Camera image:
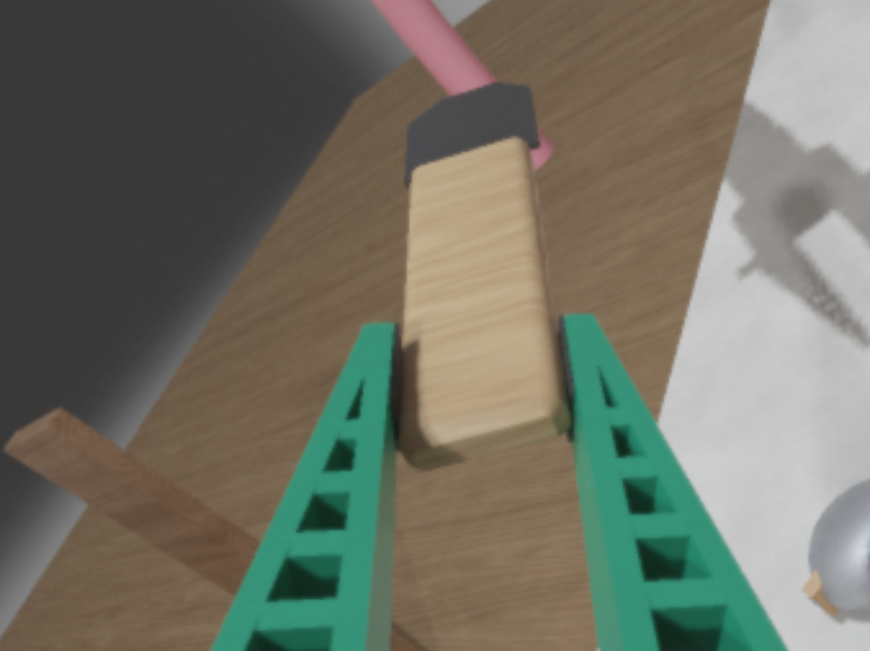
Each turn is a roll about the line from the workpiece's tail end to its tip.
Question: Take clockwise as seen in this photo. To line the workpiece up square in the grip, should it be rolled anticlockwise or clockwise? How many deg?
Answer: 17° clockwise
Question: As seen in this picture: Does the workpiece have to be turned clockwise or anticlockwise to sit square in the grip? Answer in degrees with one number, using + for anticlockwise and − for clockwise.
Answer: -17
